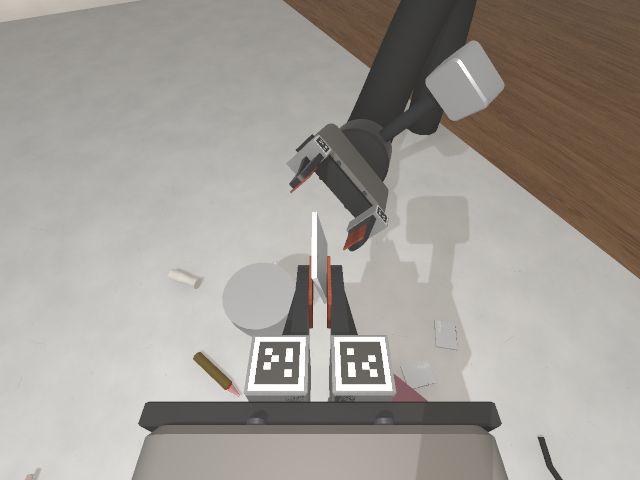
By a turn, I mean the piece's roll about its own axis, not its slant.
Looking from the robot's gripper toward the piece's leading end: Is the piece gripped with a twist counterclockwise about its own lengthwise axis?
yes
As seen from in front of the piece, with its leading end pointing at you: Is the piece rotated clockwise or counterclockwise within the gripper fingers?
clockwise
